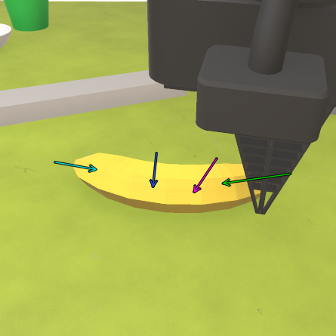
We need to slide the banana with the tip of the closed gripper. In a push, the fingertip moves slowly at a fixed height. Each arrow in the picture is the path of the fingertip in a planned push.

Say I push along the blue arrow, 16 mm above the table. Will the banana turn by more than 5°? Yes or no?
Yes
